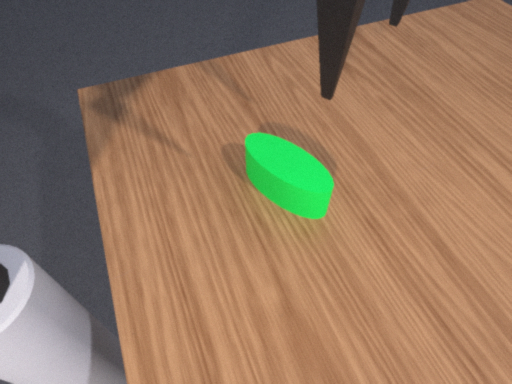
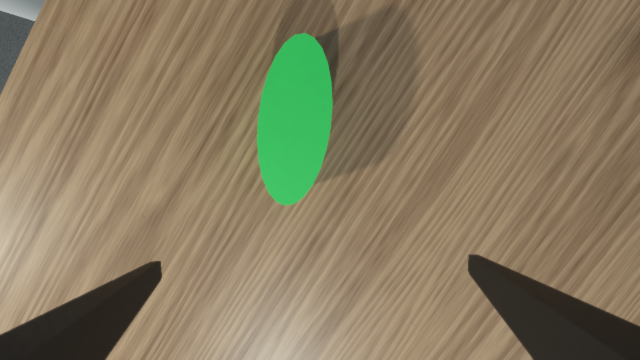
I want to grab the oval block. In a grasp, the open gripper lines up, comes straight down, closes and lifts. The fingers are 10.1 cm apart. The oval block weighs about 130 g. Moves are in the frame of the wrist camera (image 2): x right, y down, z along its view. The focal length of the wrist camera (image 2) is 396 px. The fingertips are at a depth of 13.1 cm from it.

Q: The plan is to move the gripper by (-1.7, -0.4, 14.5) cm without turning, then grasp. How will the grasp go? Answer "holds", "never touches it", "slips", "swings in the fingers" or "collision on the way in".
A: never touches it

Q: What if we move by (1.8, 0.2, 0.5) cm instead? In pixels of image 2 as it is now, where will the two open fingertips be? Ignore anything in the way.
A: (221, 270) and (515, 263)

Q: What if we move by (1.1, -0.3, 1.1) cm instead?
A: (203, 252) and (486, 246)

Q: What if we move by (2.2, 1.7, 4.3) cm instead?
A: (251, 285) and (481, 280)

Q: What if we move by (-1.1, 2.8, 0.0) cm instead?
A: (126, 355) and (433, 348)

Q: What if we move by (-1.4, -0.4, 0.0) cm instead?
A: (118, 256) and (425, 250)
